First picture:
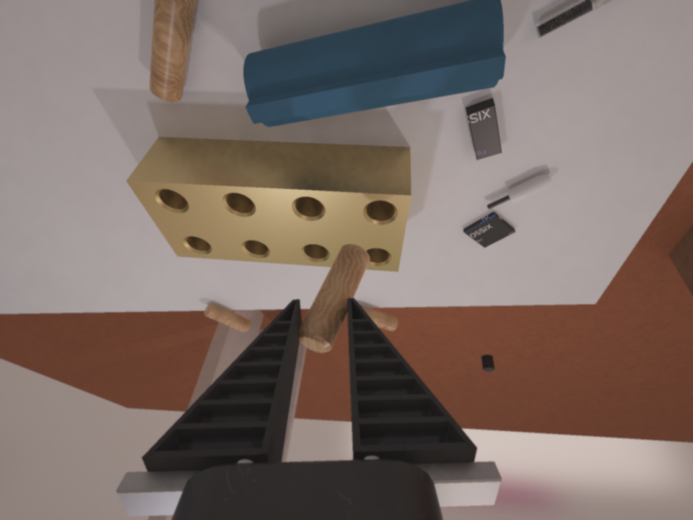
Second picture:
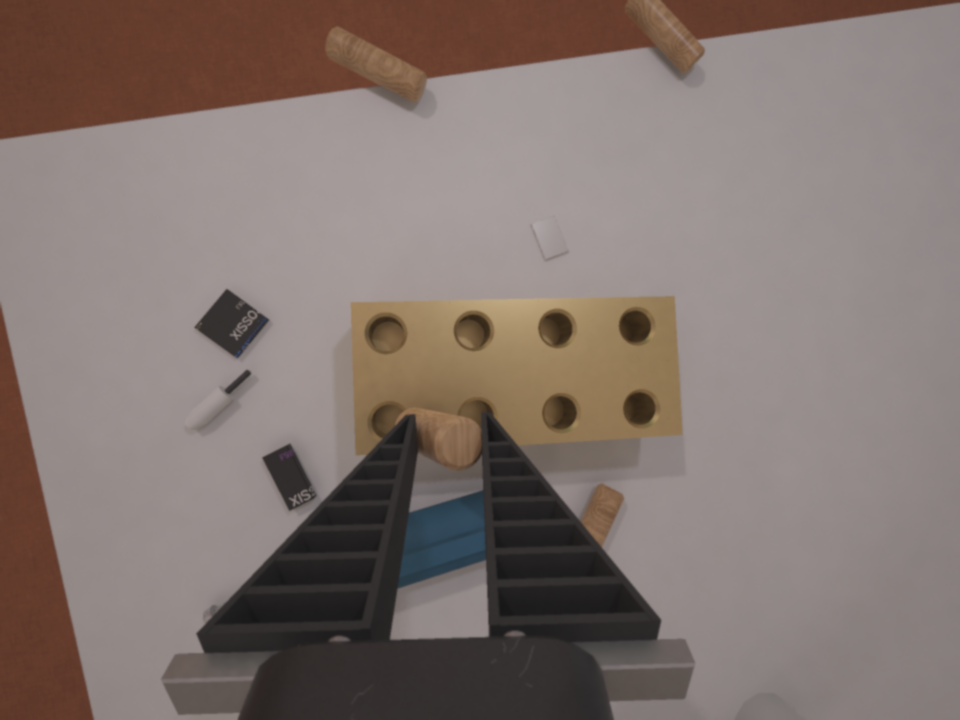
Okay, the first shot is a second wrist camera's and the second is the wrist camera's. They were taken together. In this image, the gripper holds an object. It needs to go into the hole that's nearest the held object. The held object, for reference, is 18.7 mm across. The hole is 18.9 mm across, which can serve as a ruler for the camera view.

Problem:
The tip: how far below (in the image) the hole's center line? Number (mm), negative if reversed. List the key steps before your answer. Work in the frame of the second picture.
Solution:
Tip at (413,427), hole at (389,422)
Gap along the axis ≈ 34.3 mm
Pushed straight in, it lands at (413,421)
Its miss has a component of 0.7 px toward the top of the picture
Scale that way ≈ 1.88 px/mm
Offset = 0.7 / 1.88 = 0.4 mm
So: -0.4
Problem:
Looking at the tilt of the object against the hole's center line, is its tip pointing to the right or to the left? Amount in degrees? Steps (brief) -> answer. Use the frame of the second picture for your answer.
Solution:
Tip at (413,427)
50 mm back along its center line: (449,440)
If it were straight, that would be at (413,441)
The difference has a component of 36.6 px to the right
At about 2.76 px/mm, that's 36.6 / 2.76 = 13.3 mm
Its back end leans asin(13.3 / 50) = 15° that way, so its tip points to the left
So: 15° left
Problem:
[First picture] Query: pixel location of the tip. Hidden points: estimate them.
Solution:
(356,252)
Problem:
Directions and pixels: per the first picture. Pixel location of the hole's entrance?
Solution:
(380,213)
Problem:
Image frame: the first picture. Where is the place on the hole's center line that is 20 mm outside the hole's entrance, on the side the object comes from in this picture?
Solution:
(378,236)
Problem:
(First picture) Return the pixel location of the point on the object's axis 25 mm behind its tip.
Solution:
(340,285)
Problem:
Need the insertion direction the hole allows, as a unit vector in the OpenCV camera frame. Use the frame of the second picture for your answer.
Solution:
[-0.14, 0.04, 0.99]
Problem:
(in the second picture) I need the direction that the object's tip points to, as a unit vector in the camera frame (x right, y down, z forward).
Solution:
[-0.39, 0.04, 0.92]
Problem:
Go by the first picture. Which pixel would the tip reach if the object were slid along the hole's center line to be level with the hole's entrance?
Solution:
(360,211)
